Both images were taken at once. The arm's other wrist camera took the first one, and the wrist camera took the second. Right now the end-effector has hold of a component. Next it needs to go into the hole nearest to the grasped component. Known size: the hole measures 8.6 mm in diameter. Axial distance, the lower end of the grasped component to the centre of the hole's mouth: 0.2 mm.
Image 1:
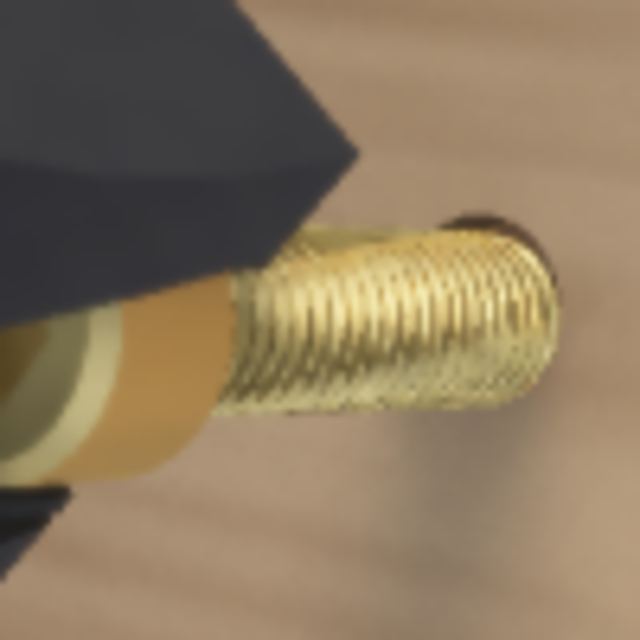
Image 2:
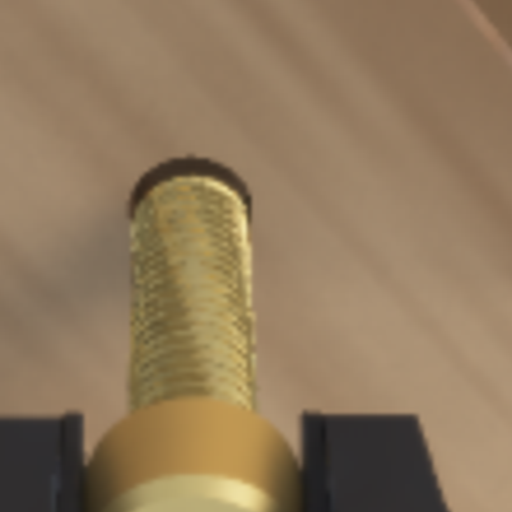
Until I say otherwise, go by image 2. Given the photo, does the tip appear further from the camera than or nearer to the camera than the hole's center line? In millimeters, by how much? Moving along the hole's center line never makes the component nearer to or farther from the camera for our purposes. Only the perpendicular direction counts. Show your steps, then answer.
Image 2: tip at (191, 221), hole at (190, 209)
Image 1: tip at (487, 319), hole at (477, 307)
Let g be the gap along the axis, d the offset away from image 2's camera, and s the offset to the right in image 2
s ≈ 0.0 mm
In image 2 it looks 0.8 mm out along the axis: 0.54 g + 0.84 d = 0.8
In image 1 it looks -0.4 mm out along the axis: 0.53 g - 0.59 d - 0.61 s = -0.4
Solving: g = 0.2 mm, d = 0.8 mm
Answer: 0.8 mm further

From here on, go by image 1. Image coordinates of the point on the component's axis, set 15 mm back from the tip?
(294, 318)

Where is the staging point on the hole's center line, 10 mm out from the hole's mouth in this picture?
(353, 306)

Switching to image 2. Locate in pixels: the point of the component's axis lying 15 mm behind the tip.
(192, 352)

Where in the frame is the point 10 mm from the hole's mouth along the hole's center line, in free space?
(190, 294)

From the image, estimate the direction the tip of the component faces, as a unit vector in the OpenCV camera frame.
[-0.01, -0.47, 0.88]

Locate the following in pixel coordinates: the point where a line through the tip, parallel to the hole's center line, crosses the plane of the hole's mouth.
(191, 219)

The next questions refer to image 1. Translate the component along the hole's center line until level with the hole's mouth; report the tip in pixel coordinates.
(489, 319)
